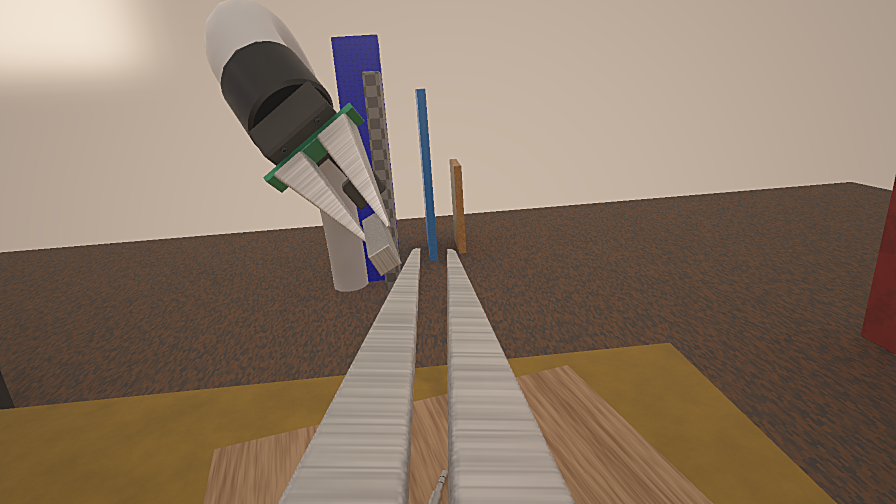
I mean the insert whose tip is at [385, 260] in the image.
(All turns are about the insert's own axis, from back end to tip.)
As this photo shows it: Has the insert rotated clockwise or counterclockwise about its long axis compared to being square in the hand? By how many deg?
Clockwise, 8.8 deg

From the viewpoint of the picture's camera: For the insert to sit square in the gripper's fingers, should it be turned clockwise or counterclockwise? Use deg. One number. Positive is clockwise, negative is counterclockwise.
-8.8

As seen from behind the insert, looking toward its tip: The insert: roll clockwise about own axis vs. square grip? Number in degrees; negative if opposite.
-8.8

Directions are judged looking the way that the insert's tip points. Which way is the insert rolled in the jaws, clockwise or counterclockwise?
Counterclockwise
